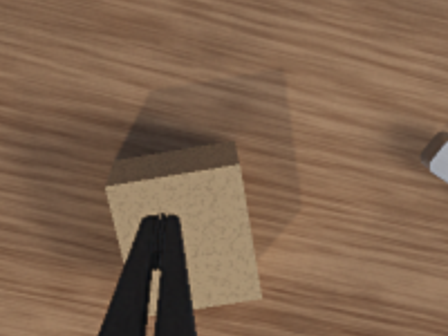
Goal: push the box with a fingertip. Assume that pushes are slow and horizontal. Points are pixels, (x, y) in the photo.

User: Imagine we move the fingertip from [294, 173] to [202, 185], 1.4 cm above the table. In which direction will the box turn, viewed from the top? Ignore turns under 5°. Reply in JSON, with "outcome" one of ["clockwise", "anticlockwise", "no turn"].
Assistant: {"outcome": "anticlockwise"}
